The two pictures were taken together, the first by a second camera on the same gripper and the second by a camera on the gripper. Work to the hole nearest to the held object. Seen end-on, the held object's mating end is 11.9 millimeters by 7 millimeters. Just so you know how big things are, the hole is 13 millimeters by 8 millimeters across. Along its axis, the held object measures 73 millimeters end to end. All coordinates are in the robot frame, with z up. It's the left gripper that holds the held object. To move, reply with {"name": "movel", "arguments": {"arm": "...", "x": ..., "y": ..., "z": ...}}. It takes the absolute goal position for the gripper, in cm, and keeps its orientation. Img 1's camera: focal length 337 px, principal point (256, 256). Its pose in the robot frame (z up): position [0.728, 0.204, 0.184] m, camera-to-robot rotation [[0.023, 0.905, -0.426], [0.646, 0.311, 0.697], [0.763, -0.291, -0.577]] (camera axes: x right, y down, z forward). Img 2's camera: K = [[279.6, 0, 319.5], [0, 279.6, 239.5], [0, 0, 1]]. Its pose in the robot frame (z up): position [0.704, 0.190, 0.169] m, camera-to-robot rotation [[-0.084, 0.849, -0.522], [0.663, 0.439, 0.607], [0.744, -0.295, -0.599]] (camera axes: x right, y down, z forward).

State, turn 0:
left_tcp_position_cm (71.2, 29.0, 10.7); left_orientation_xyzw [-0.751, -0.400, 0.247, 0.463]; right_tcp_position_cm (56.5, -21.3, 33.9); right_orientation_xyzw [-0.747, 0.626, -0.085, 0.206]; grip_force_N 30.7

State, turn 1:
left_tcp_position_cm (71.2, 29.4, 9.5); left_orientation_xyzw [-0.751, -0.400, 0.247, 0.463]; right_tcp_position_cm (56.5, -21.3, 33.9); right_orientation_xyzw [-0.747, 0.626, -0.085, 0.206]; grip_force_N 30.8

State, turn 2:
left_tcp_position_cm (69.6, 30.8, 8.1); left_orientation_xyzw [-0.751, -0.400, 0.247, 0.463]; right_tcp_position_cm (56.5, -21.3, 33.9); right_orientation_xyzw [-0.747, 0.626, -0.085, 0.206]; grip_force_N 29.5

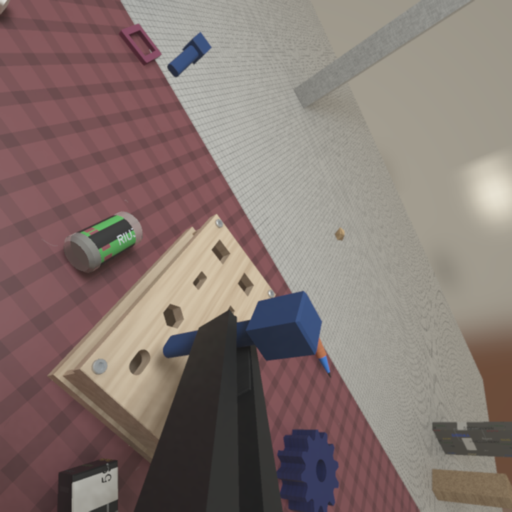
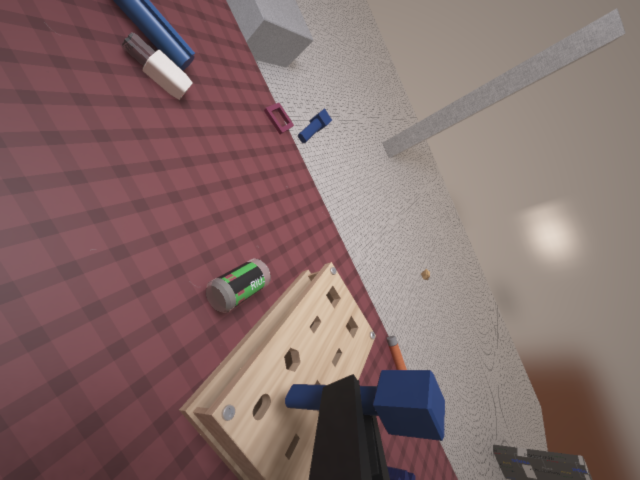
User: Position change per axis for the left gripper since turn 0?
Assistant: (-1.6, 1.8, -2.6)

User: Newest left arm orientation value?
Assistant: [-0.751, -0.400, 0.247, 0.463]

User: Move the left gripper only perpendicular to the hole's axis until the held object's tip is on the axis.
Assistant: {"name": "movel", "arguments": {"arm": "left", "x": 70.2, "y": 30.2, "z": 8.1}}
